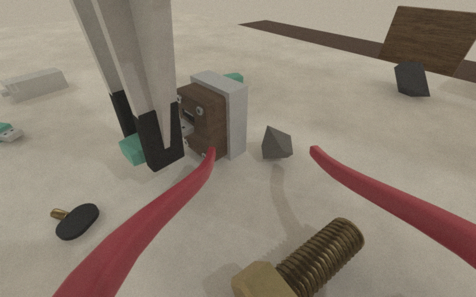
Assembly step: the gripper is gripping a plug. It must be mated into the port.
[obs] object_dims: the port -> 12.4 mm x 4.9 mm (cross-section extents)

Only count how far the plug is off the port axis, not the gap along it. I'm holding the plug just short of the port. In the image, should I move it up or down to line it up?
up
